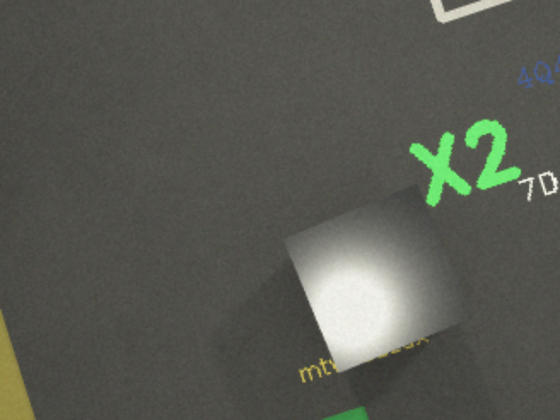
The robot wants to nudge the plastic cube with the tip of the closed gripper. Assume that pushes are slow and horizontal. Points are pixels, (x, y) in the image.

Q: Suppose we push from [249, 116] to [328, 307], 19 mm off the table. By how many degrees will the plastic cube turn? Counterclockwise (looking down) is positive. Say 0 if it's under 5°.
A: 65
